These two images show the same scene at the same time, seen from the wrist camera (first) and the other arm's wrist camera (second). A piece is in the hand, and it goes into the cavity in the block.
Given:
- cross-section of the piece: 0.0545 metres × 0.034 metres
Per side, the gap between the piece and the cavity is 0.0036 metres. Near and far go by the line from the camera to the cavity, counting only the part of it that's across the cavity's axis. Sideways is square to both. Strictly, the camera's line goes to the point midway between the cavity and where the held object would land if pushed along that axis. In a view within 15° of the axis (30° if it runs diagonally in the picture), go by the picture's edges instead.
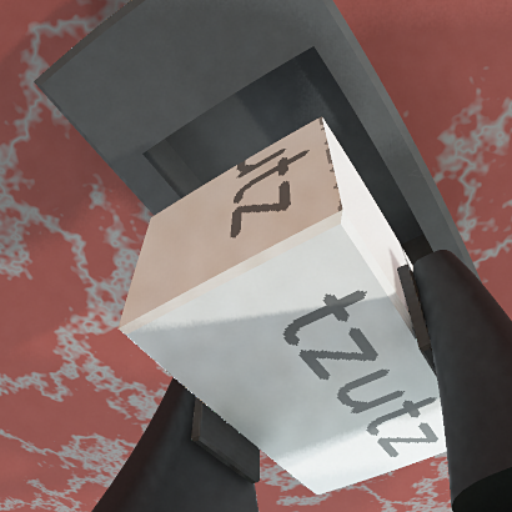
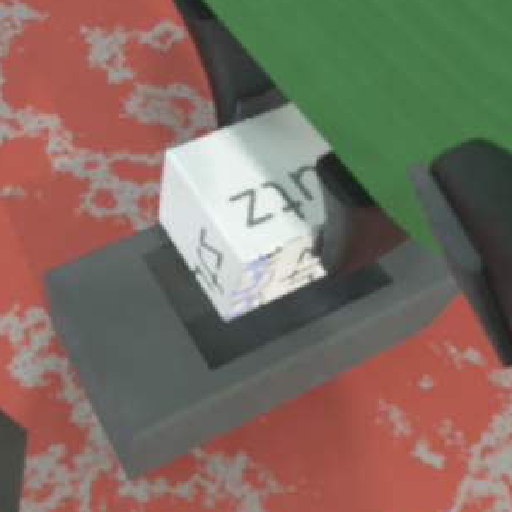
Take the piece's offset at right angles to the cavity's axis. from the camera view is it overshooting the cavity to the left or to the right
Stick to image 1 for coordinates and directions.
to the right

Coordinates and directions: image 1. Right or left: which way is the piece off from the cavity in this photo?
It's off to the right.

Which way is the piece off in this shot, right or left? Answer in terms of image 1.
It's off to the right.
